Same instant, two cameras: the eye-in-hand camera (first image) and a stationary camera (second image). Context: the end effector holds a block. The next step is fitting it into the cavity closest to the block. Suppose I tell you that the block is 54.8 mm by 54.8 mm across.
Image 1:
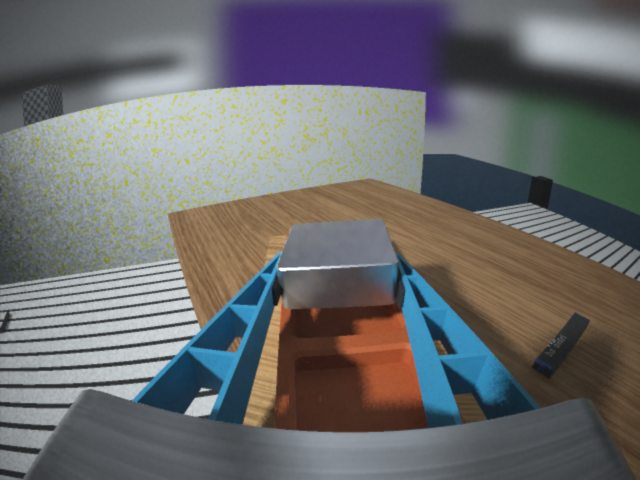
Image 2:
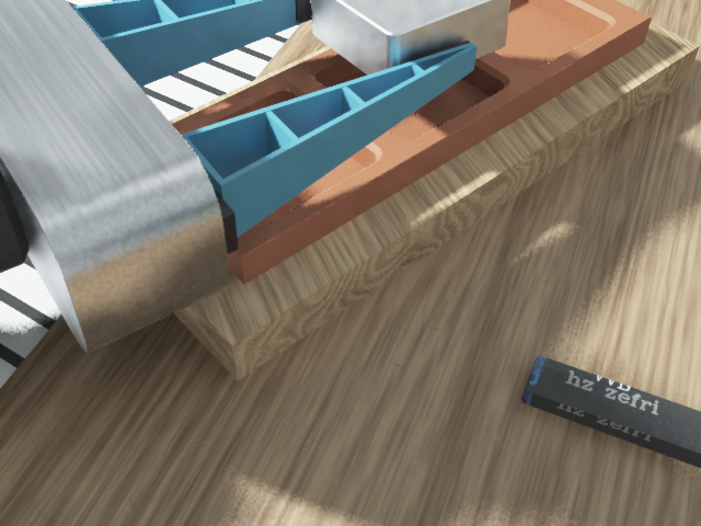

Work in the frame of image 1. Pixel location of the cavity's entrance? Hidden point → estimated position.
(343, 300)
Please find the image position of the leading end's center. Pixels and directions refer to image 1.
(339, 278)
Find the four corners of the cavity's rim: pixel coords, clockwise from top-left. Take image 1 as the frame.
(294, 278), (379, 273), (404, 327), (294, 335)
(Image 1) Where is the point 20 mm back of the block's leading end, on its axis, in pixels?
(337, 245)
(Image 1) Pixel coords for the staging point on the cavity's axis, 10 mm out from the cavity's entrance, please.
(343, 286)
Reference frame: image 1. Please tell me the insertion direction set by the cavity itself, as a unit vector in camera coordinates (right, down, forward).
[0.01, 0.92, 0.39]
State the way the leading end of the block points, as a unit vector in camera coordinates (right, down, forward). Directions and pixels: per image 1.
[0.08, 0.92, 0.39]
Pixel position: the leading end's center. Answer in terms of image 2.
(407, 39)
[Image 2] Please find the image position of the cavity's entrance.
(409, 76)
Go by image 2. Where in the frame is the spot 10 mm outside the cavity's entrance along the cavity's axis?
(411, 54)
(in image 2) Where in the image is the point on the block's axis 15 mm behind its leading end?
(408, 3)
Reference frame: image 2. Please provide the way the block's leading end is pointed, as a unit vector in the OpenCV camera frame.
[0.04, 0.72, 0.69]
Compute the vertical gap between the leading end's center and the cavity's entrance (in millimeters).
15.5 mm
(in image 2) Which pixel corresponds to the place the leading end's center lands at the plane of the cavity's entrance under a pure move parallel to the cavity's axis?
(405, 73)
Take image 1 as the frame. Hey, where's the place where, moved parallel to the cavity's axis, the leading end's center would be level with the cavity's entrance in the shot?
(339, 301)
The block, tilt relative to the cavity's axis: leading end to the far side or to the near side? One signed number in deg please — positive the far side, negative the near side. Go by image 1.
1
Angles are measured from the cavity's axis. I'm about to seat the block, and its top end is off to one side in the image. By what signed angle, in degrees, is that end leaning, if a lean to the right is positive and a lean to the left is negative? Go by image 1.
-4°
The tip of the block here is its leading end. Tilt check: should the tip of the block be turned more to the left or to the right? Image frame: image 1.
left
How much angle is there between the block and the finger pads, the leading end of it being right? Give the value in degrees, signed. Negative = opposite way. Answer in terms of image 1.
4
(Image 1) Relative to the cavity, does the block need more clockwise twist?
No.
